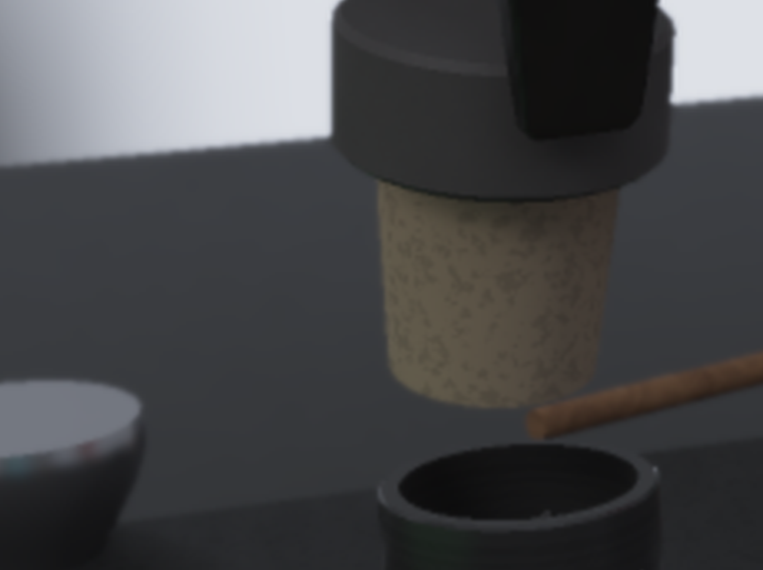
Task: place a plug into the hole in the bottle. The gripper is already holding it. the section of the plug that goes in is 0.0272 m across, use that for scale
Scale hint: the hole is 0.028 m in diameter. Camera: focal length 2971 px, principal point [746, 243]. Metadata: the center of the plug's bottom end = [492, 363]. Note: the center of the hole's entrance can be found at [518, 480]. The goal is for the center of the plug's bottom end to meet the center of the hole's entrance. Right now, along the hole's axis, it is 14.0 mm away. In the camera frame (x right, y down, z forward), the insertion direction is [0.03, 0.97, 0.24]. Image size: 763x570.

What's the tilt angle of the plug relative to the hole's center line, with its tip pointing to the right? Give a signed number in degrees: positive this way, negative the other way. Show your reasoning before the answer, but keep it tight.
Tip at [492, 363]
30 mm back along its center line: [500, 119]
If it were straight, that would be at [479, 109]
The difference has a component of 20.6 px to the right
At about 8.91 px/mm, that's 20.6 / 8.91 = 2.3 mm
Its back end leans asin(2.3 / 30) = 4° that way, so its tip points to the left
So: -4
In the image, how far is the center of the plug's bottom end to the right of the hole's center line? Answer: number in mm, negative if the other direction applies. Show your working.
Tip at [492, 363], hole at [518, 480]
Gap along the axis ≈ 14.0 mm
Pushed straight in, it lands at [498, 477]
Its miss has a component of 20.0 px to the left
Scale that way ≈ 8.6 px/mm
Offset = 20.0 / 8.6 = 2.3 mm
So: -2.3
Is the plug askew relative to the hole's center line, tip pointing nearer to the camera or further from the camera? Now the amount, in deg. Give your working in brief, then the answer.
If it were straight, the plug would be seen about 74° from end-on
It's seen about 65° from end-on
Its back end leans 74 - 65 = 9° nearer to the camera, so its tip points further from the camera
So: 9° further
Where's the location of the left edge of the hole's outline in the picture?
[398, 487]
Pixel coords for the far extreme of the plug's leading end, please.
[492, 321]
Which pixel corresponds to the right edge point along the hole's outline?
[638, 474]
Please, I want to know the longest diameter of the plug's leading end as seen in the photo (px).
205
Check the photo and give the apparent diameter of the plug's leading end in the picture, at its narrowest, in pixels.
85
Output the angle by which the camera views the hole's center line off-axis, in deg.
72
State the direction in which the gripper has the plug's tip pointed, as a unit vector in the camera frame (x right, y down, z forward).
[-0.06, 0.92, 0.38]
